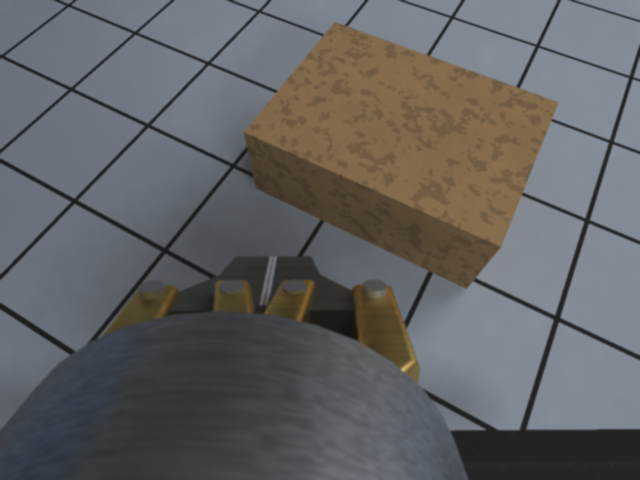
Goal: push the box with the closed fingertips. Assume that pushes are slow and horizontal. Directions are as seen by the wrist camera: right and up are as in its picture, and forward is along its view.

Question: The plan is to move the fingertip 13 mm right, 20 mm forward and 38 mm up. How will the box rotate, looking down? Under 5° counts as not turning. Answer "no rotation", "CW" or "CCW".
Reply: CW

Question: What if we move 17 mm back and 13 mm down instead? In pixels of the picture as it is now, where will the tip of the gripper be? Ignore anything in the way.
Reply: (265, 367)

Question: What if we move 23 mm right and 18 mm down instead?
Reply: (369, 366)
